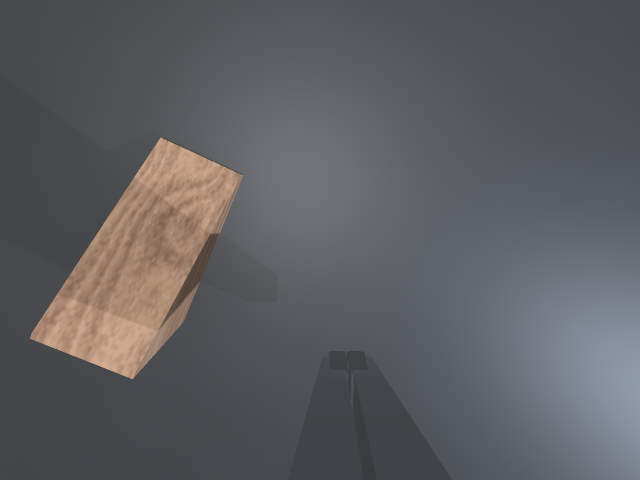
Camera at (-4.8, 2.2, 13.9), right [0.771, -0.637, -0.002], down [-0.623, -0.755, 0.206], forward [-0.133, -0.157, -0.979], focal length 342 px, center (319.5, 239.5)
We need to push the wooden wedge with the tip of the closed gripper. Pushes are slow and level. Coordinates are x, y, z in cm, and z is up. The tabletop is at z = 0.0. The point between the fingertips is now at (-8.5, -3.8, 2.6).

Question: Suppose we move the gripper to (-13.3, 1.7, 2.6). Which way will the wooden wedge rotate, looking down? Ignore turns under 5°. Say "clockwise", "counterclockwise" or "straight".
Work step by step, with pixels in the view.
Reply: The push goes from (346, 366) to (145, 334).
In the view, it goes mostly left.
The center of mass is at (149, 266). Projected to the push's height, it's at (132, 276).
The push's line passes below the center of mass.
Pushing left, below the center of mass, turns it clockwise.
Answer: clockwise
